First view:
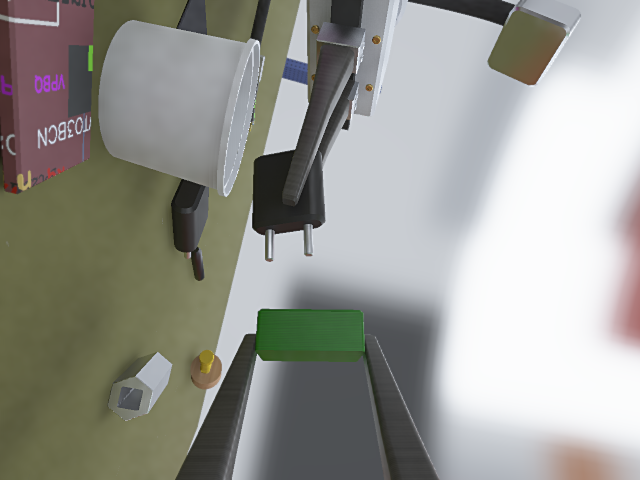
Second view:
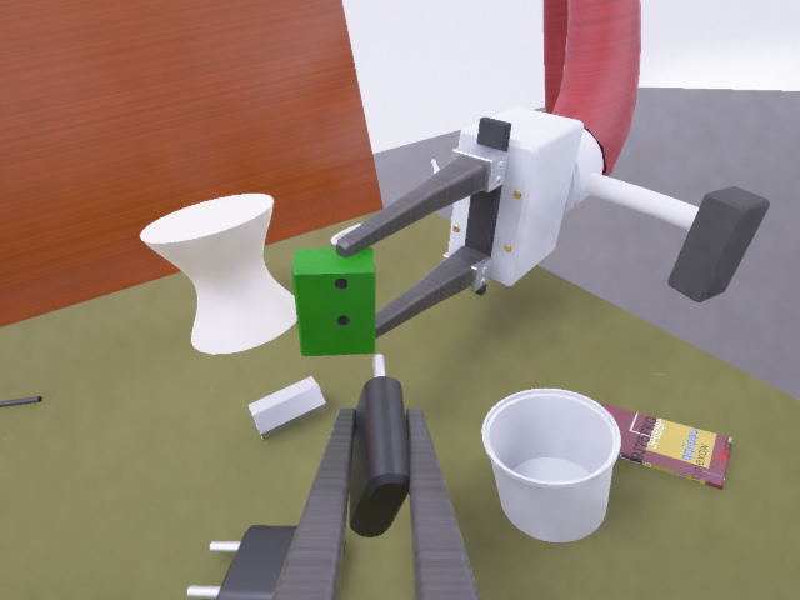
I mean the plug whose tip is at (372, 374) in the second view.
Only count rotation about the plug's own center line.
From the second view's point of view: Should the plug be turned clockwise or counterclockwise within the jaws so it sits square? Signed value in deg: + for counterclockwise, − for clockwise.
+14

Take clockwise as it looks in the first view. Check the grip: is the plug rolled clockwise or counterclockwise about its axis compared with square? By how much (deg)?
14 degrees counterclockwise

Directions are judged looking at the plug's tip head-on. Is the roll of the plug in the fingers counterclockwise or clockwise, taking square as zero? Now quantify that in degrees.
14 degrees counterclockwise
